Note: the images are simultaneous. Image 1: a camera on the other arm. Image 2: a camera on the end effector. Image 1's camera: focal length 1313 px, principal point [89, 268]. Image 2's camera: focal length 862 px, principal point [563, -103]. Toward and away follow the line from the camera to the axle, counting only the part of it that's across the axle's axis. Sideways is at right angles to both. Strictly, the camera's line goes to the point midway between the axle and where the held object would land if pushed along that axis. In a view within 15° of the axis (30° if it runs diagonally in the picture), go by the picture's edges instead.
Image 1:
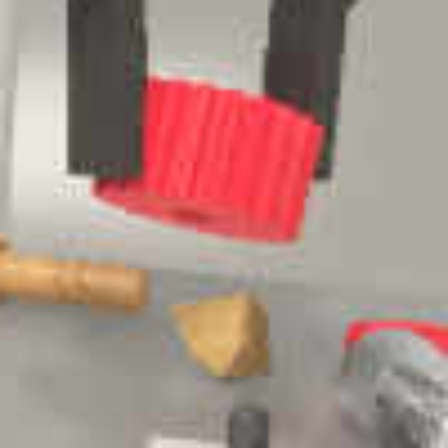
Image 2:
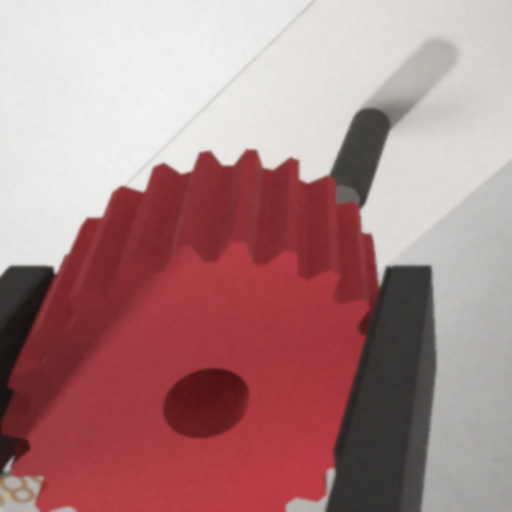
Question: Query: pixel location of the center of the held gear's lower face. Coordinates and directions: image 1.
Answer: [193, 216]

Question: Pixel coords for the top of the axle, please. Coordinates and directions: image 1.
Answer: [250, 407]

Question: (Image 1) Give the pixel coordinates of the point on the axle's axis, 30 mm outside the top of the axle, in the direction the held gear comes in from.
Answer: [262, 264]

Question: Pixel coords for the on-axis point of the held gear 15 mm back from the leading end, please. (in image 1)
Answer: [209, 147]

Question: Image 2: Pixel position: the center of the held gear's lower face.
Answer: [224, 285]

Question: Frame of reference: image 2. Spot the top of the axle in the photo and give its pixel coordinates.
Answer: [343, 199]

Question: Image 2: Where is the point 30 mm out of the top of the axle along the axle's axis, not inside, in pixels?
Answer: [298, 319]

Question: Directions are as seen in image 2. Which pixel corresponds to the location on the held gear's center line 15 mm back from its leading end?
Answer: [213, 357]

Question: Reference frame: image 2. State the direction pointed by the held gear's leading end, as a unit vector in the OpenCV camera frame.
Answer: [-0.27, -0.22, 0.94]

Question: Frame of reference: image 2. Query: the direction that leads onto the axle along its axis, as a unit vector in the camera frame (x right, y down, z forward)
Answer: [0.00, -0.32, 0.95]

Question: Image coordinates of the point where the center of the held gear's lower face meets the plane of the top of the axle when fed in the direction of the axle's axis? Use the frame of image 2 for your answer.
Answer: [299, 136]

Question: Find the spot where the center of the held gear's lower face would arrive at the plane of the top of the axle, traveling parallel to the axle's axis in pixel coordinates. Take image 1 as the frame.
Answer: [180, 394]

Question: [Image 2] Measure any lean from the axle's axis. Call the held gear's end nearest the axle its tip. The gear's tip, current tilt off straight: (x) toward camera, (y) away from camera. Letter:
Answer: y

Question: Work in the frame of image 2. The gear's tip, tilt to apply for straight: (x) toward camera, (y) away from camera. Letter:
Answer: x

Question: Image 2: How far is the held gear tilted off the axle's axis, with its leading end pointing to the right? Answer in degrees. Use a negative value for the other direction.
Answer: -12.2

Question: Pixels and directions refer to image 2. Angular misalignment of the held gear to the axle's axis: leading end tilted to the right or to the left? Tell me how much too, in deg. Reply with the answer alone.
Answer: Left, 12.2 degrees

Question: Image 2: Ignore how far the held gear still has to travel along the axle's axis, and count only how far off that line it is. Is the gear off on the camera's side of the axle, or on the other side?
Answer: the camera's side

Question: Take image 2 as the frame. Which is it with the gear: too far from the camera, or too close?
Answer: Too close to the camera, 10 mm.

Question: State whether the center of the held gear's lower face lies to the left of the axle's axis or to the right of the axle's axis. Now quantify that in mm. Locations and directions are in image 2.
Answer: Left, 12 mm

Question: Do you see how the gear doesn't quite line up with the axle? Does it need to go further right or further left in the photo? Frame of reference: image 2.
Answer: It needs to go further right.
